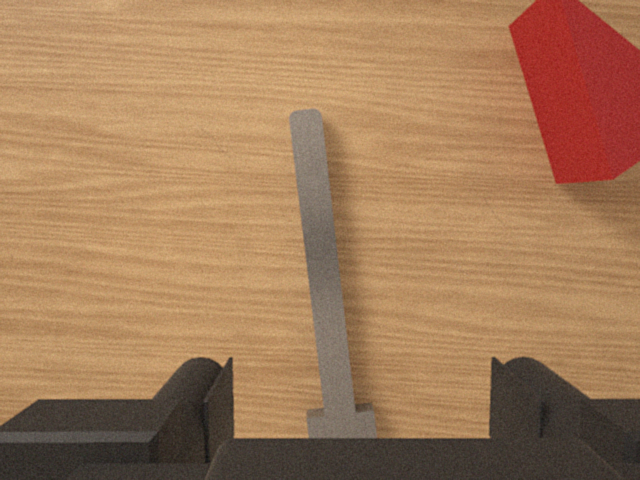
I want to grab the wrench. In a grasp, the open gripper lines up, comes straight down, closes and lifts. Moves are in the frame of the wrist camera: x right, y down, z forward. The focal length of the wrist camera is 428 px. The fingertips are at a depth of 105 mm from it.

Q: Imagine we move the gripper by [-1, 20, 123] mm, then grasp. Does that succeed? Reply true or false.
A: true
